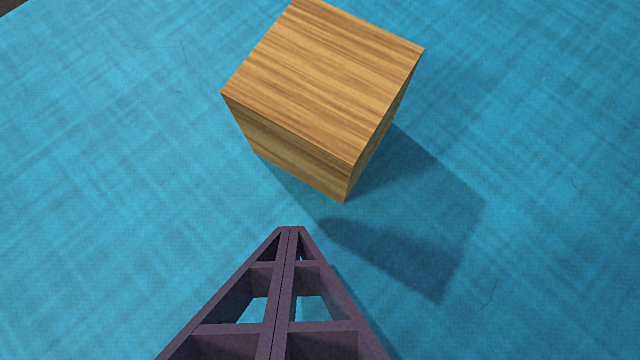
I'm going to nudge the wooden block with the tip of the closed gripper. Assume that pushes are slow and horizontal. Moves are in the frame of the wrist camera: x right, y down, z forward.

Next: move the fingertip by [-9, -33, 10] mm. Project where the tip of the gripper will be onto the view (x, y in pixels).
[270, 141]

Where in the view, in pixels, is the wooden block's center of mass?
[324, 110]

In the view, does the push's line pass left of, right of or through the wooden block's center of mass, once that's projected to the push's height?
Left of it

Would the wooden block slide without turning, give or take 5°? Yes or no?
No
